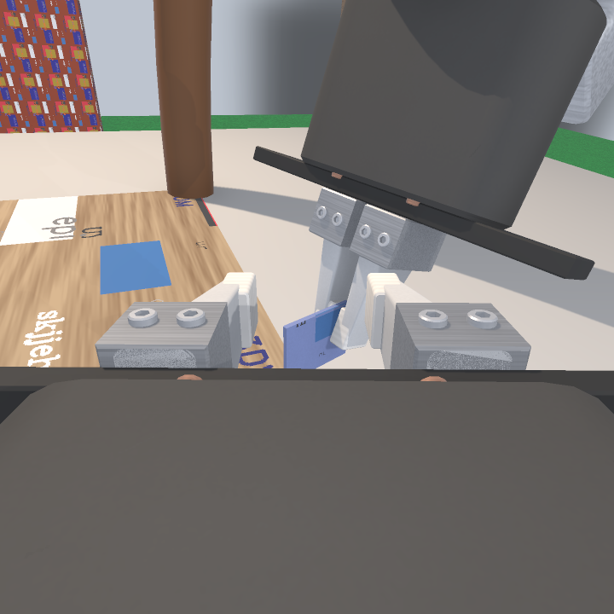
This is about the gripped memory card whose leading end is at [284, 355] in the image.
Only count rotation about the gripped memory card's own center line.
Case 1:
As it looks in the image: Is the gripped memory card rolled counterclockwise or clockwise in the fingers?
Counterclockwise
